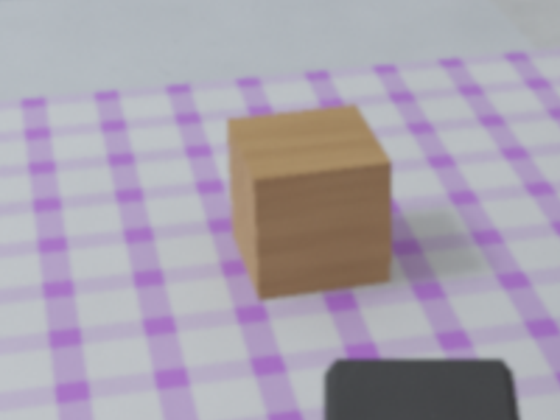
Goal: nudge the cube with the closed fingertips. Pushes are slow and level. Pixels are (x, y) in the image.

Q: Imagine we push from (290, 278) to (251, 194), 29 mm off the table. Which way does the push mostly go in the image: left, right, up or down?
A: up

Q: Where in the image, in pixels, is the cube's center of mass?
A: (308, 200)

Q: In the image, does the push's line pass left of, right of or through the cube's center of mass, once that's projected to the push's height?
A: Left of it

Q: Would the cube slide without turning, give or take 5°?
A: No
